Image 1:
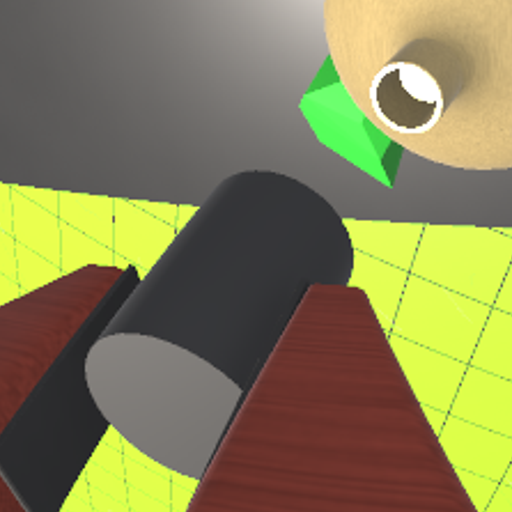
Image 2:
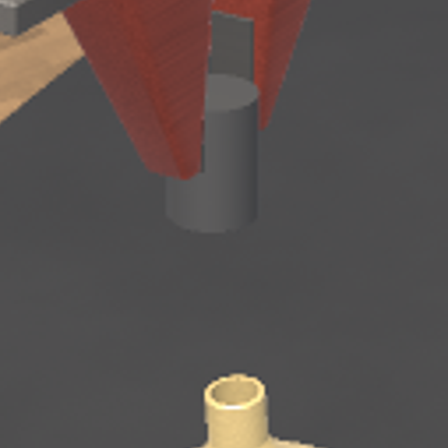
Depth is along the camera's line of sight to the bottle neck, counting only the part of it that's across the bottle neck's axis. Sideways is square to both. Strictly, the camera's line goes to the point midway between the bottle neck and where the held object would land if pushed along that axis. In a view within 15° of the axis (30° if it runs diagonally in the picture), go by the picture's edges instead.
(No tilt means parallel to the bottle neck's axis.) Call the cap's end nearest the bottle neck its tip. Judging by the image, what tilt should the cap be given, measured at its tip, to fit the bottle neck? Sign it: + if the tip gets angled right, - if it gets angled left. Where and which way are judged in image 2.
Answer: 4°
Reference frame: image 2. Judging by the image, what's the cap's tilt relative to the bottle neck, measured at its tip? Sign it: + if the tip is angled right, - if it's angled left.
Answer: -4°
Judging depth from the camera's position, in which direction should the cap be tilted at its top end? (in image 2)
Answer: Toward the camera's position
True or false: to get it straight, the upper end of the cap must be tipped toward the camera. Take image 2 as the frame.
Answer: True
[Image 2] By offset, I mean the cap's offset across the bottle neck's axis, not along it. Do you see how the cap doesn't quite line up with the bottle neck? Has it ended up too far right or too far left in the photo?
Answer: It's ended up too far left.
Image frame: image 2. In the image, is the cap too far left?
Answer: Yes
